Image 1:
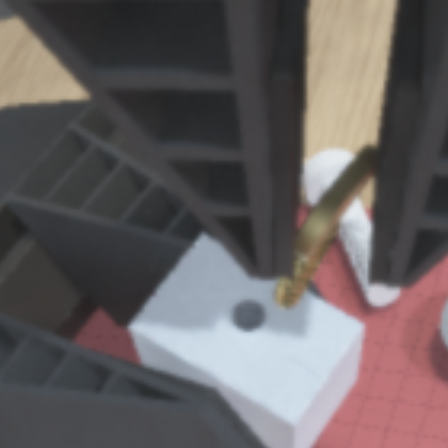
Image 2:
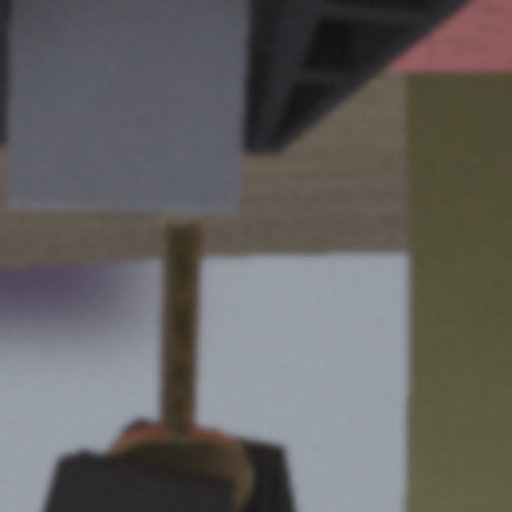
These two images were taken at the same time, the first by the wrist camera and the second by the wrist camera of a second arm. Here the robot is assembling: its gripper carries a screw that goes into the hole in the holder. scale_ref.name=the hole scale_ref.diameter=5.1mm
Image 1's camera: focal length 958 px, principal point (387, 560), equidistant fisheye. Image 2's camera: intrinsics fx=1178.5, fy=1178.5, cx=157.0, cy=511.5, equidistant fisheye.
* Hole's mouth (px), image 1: (248, 315)

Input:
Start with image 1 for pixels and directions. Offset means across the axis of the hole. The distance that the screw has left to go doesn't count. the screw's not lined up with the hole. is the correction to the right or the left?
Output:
to the left

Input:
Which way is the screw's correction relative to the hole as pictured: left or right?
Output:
Left
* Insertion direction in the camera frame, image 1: [-0.09, 0.22, 0.97]
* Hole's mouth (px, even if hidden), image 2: (135, 193)
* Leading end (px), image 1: (286, 296)
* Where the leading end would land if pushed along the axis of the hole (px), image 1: (286, 303)
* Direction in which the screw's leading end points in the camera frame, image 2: [0.01, -0.83, -0.56]

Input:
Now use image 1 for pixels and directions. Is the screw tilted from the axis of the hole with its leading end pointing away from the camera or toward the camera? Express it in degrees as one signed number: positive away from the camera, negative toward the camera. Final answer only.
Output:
+7

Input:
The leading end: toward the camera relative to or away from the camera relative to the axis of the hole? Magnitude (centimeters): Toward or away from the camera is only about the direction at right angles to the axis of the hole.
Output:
0.15 cm away
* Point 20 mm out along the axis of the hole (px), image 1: (241, 242)

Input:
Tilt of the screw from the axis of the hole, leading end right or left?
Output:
Left
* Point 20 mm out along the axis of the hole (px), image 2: (128, 406)
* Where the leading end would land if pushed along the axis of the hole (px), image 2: (183, 191)
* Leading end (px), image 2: (182, 215)
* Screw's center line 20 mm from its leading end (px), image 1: (318, 235)

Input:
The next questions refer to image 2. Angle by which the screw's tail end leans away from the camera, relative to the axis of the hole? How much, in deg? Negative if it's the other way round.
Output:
+13

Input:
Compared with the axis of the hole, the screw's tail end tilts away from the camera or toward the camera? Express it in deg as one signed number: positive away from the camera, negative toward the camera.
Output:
+13
